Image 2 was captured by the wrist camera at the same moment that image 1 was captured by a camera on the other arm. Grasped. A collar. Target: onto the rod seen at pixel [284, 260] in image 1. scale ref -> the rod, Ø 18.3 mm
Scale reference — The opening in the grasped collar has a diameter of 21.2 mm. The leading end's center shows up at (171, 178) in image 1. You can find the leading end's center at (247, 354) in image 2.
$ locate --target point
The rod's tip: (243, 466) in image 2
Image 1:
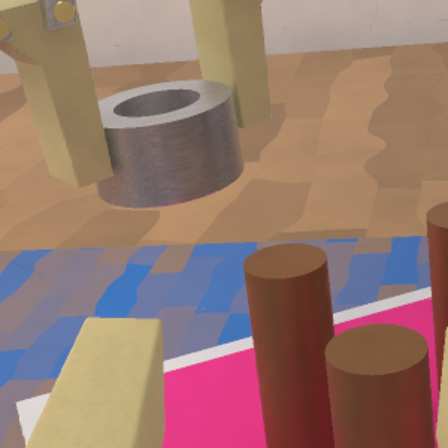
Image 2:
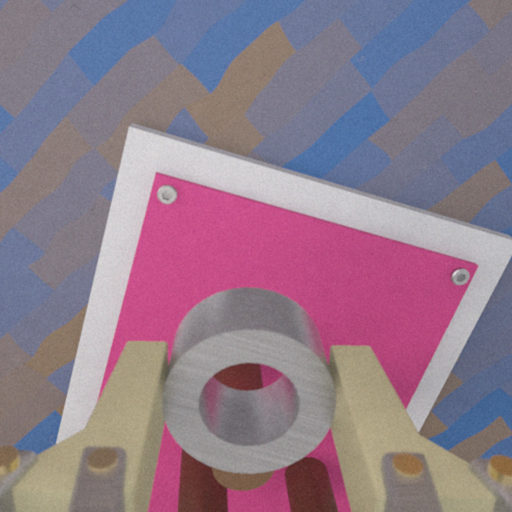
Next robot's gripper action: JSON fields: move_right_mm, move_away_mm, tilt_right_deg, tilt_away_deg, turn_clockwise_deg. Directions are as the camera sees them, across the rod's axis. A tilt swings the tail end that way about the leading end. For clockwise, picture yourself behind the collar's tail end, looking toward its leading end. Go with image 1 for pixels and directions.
{"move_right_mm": 23.4, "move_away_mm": -37.4, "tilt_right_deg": 2, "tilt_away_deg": 1, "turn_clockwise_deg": 0}
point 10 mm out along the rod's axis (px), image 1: (280, 217)
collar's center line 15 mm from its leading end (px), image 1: (160, 121)
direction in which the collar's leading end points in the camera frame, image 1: [0.14, 0.93, 0.33]
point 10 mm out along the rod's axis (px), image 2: (245, 494)
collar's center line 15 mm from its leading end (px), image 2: (248, 391)
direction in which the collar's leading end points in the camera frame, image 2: [0.00, -0.37, 0.93]
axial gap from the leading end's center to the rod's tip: 9.4 mm
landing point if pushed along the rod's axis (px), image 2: (245, 334)
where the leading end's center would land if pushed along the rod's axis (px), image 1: (176, 214)
